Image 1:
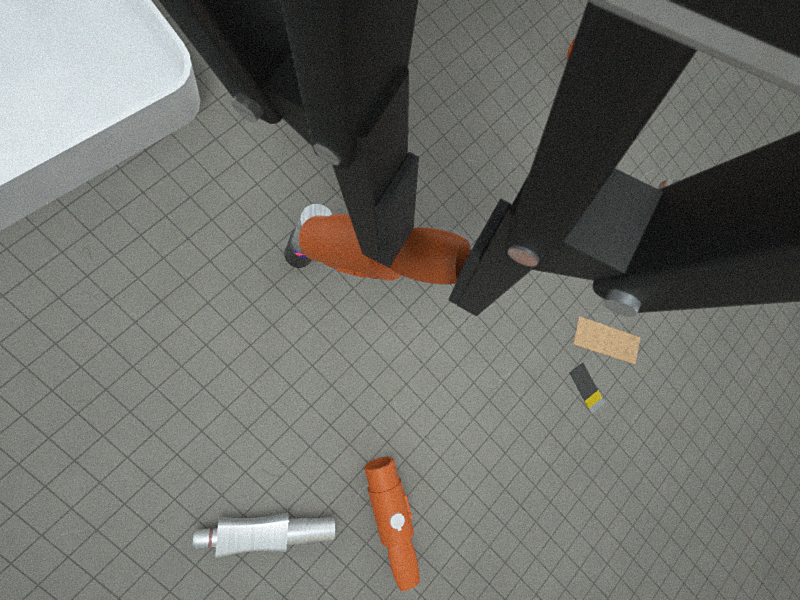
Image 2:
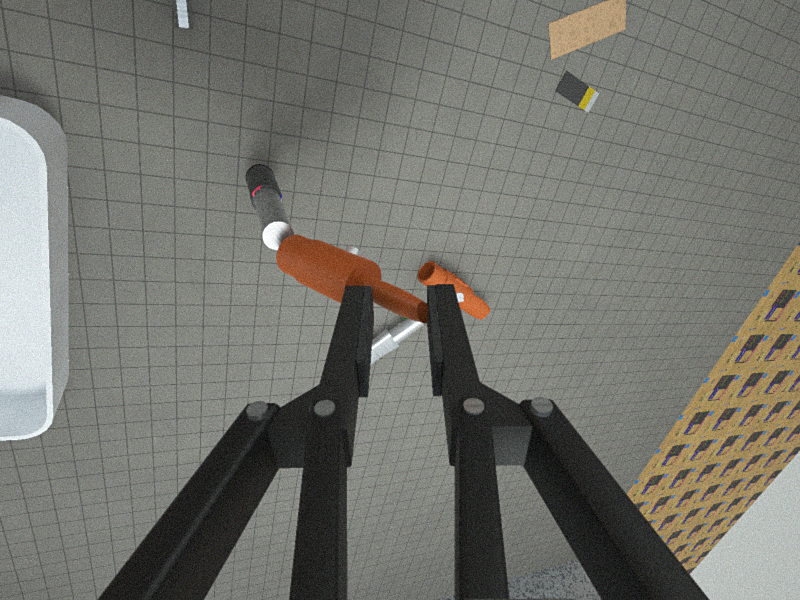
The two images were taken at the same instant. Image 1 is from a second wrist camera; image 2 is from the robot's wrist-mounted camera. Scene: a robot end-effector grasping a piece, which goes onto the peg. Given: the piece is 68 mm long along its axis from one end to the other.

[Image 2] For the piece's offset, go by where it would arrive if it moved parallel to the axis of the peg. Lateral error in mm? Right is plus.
3.1 mm
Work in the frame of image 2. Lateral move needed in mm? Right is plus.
-3.1 mm
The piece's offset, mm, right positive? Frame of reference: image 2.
3.1 mm
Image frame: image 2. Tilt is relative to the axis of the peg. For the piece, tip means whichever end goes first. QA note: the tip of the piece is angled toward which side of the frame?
Left
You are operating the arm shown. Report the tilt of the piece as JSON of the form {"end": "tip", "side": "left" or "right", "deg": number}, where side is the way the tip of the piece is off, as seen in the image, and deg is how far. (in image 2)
{"end": "tip", "side": "left", "deg": 29}
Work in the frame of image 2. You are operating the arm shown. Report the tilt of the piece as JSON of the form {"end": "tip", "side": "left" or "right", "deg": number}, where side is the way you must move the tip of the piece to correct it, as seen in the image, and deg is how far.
{"end": "tip", "side": "right", "deg": 29}
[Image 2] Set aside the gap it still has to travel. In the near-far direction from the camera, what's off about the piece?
It's too far from the camera.
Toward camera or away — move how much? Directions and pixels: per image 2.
7.2 mm toward the camera.
